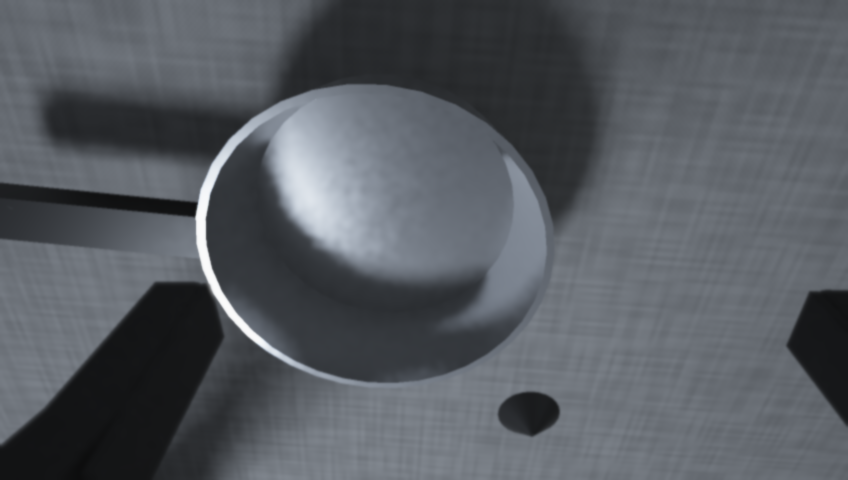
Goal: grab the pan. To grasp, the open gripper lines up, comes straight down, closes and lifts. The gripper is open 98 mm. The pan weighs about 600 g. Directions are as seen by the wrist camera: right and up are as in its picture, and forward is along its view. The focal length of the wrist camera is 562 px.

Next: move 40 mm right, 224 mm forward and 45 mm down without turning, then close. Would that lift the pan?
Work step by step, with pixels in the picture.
Open fingertips: (431, 340) and (604, 343)
Their height above the table: 17 mm
Way in: a finger hits the pan at (427, 381).
Answer: No

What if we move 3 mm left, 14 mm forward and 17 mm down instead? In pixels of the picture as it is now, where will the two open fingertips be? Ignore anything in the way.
(229, 387) and (730, 397)

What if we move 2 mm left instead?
(209, 309) and (786, 318)
